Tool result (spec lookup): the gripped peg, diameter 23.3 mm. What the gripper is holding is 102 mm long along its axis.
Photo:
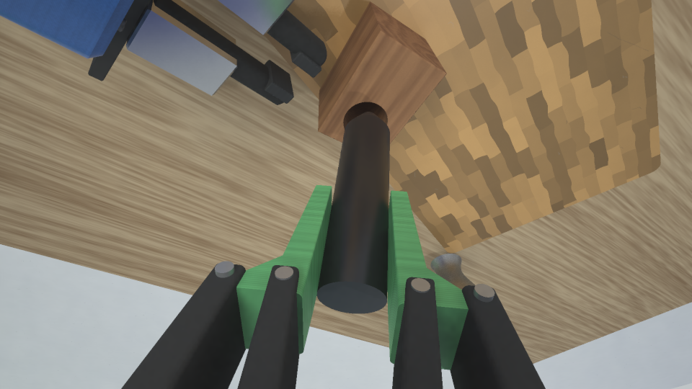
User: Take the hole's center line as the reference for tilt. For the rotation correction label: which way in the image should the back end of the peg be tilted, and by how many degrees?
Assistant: Right, 8.9°
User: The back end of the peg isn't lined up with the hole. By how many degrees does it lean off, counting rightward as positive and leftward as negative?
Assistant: -8.9°
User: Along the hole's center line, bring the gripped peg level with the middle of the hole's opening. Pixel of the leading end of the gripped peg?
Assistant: (366, 109)
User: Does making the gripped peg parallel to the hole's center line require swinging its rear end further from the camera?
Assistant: no
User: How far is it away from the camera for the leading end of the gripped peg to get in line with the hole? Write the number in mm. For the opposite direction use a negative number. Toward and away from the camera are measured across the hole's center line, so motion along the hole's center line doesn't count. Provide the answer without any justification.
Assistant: +7.7
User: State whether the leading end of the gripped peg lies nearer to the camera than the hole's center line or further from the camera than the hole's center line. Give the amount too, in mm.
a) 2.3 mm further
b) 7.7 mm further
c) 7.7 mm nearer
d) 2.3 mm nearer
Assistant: c
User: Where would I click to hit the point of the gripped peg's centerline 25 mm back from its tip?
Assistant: (365, 148)
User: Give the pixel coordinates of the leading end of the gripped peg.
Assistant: (368, 118)
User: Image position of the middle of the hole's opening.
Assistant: (365, 122)
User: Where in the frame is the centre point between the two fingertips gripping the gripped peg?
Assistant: (359, 212)
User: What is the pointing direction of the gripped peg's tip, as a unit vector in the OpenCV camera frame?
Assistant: [0.10, -0.73, 0.67]
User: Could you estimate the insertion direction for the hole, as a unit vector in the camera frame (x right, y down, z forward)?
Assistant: [-0.04, -0.68, 0.73]
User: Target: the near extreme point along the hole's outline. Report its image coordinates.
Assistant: (362, 102)
